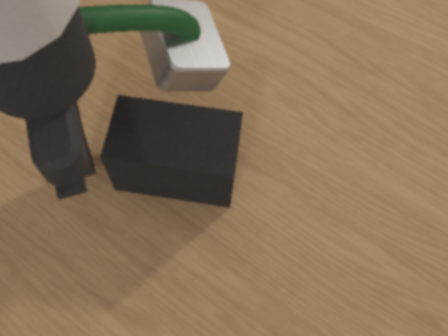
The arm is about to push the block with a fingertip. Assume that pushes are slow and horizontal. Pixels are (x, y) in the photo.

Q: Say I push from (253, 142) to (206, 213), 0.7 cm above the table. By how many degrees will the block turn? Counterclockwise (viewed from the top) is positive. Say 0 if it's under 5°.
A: -45
